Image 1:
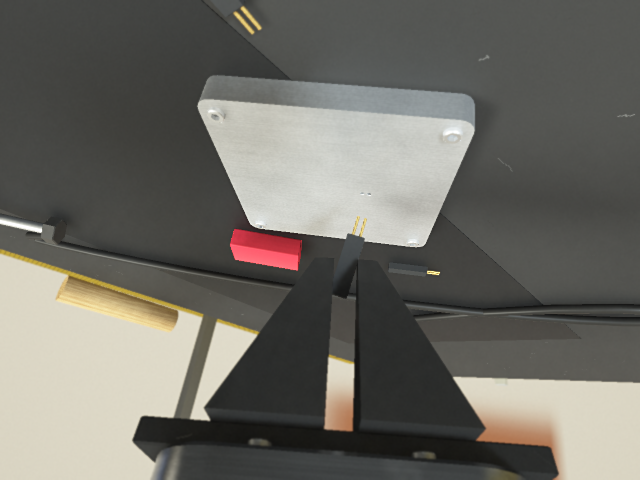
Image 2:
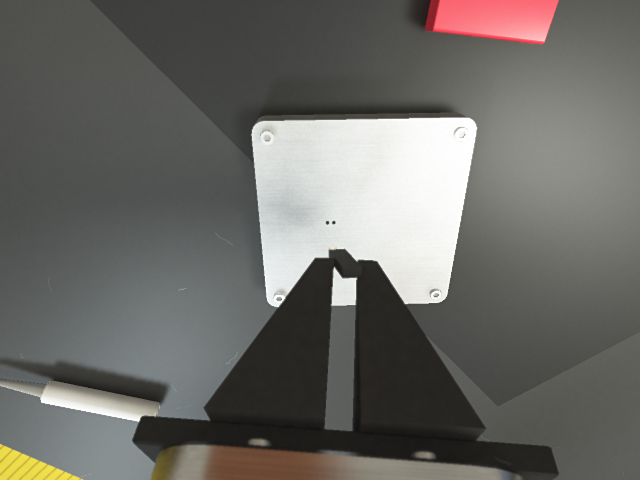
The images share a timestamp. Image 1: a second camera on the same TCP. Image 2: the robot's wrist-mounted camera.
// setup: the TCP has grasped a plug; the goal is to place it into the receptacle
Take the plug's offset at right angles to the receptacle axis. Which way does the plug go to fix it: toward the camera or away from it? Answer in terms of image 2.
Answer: Toward the camera, 4.6 mm.

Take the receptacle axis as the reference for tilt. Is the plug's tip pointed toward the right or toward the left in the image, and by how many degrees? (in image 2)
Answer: Toward the left, 11°

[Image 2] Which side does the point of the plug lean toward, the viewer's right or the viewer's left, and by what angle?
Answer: The viewer's left, 11°

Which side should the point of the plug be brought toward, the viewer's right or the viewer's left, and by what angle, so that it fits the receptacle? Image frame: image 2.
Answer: The viewer's right, 11°

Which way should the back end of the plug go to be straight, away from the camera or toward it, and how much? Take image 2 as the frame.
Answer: Away from the camera, 13 degrees.

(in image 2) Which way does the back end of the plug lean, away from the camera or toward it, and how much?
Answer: Toward the camera, 13 degrees.
